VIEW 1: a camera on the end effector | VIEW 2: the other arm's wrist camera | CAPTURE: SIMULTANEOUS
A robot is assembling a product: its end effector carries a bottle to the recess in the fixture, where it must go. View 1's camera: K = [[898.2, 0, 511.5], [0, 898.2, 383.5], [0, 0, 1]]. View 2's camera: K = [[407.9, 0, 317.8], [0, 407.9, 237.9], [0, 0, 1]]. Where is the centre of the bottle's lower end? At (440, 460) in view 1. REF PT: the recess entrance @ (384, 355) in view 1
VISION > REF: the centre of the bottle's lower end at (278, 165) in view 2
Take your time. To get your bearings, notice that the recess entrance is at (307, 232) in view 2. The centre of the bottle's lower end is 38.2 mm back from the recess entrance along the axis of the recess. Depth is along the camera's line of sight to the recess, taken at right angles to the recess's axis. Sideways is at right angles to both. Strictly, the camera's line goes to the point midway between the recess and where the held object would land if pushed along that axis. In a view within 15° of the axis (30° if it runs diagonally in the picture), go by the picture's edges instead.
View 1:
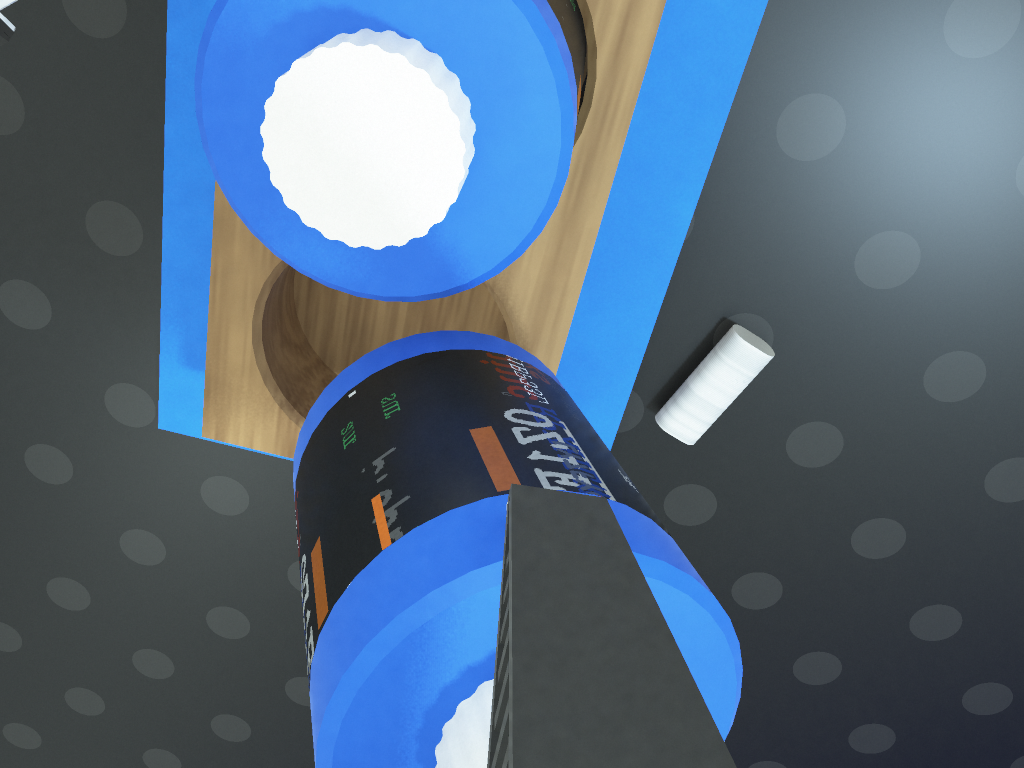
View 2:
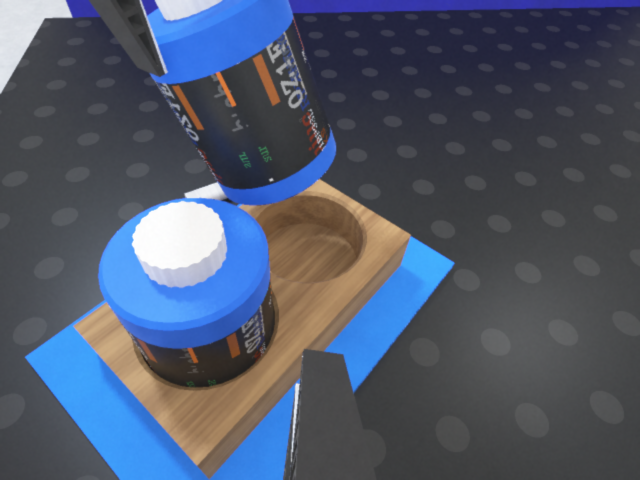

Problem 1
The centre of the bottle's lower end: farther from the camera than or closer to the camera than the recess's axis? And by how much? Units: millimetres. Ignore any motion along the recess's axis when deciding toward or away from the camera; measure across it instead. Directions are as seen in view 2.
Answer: Farther, 14.7 mm
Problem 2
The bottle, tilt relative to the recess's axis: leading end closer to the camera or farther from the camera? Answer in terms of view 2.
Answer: Closer
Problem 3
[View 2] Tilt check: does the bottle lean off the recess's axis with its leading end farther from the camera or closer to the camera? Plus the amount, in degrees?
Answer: Closer, 6°
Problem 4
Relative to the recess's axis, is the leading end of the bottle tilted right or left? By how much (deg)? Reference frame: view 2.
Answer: Right, 20°
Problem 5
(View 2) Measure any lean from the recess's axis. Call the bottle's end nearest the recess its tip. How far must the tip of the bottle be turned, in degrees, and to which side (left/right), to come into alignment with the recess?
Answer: 20 degrees, left
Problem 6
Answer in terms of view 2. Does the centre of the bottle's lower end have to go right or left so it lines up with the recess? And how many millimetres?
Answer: Right, 15.8 mm
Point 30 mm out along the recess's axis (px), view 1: (355, 417)
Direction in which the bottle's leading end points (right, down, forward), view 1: [-0.25, -0.42, 0.87]
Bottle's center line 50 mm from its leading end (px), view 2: (238, 78)
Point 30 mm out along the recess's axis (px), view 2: (308, 196)
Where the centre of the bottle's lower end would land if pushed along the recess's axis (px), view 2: (280, 214)
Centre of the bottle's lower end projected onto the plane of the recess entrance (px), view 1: (464, 376)
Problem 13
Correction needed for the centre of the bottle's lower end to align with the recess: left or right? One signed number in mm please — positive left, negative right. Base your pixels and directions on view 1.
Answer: +21.4
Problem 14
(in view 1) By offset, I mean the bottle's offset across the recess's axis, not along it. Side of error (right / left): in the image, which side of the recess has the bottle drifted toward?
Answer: Right
